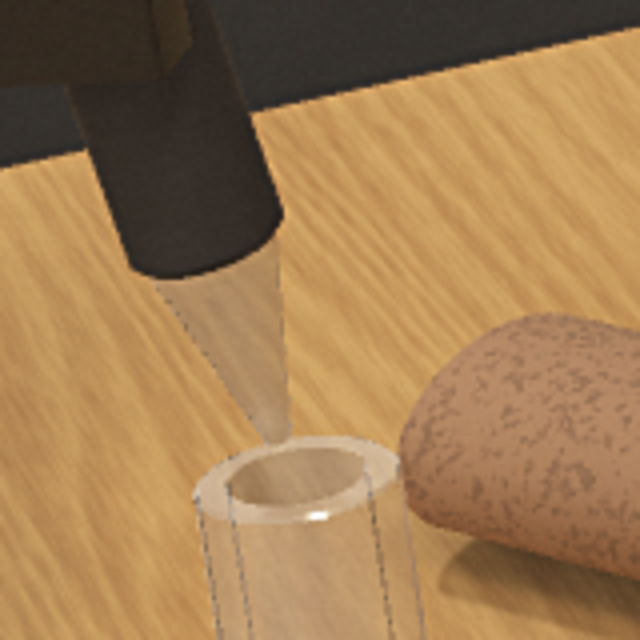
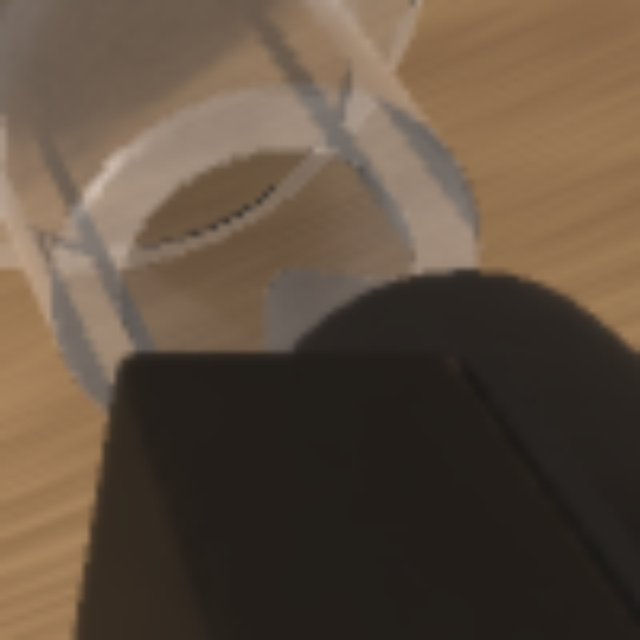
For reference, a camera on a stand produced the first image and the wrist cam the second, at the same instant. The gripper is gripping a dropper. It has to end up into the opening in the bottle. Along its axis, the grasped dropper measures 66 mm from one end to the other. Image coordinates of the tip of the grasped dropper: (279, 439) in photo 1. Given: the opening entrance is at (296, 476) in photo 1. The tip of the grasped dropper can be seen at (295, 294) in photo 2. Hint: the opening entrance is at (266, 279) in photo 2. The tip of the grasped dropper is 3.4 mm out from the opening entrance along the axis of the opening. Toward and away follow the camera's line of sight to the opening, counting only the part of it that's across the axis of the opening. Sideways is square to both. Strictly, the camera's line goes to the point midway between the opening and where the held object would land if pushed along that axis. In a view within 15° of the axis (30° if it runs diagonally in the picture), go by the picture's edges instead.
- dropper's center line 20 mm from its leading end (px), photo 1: (204, 231)
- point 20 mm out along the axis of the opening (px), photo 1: (262, 261)
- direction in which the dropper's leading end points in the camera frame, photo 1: [0.29, 0.90, 0.33]
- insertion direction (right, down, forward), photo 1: [0.11, 0.93, 0.35]
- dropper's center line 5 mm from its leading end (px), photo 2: (329, 331)
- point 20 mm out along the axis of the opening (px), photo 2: (408, 525)
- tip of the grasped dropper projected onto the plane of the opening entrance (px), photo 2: (273, 256)
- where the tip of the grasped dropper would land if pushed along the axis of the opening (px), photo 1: (284, 476)

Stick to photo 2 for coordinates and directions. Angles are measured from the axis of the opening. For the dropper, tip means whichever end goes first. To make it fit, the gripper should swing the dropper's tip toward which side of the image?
Right

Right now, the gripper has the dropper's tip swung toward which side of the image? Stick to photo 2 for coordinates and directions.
Left

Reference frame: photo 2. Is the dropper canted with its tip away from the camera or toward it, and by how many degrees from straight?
Tip away from the camera, 9°

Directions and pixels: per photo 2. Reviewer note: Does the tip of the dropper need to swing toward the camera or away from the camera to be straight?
The tip needs to swing 9° toward the camera.

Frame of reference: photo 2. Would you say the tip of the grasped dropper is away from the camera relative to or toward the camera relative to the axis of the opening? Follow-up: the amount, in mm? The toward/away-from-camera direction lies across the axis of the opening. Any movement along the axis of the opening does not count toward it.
0.8 mm toward
